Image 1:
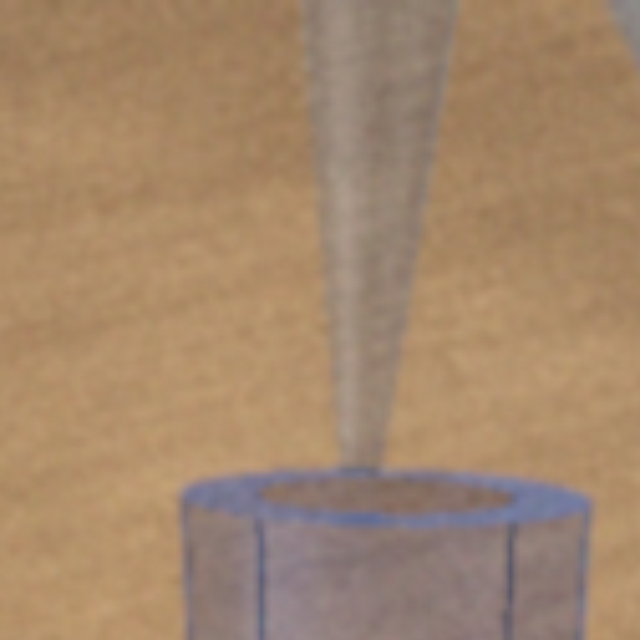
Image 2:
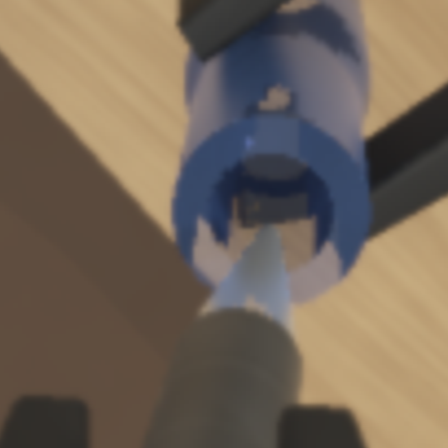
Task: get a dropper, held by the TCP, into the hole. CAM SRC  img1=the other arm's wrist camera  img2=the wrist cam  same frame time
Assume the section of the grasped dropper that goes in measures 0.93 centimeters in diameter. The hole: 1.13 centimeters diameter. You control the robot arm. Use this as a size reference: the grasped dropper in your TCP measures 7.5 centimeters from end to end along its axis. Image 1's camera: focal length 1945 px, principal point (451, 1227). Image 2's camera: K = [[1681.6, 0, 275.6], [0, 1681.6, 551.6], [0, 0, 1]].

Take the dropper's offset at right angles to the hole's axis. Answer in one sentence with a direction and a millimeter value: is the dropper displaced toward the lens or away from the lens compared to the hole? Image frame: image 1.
It is displaced 1.0 mm away from the lens.
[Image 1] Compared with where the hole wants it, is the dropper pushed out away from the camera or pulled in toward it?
Pushed out
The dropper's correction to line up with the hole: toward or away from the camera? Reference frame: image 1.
Toward
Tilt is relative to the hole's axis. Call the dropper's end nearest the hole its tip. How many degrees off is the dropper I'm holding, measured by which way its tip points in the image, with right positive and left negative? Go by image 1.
-2°
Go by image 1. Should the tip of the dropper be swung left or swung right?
It should be swung right.
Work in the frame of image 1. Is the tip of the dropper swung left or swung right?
It's swung left.
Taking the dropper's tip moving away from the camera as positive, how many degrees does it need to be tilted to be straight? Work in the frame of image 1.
3°
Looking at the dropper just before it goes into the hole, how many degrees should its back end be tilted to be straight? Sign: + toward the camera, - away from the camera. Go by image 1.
+3°
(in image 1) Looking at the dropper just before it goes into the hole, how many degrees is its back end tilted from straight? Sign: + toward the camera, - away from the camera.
-3°
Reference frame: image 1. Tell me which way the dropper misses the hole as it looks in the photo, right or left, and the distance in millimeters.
Left, 1.2 millimeters
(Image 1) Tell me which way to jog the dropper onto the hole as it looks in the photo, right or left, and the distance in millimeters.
Right, 1.2 millimeters
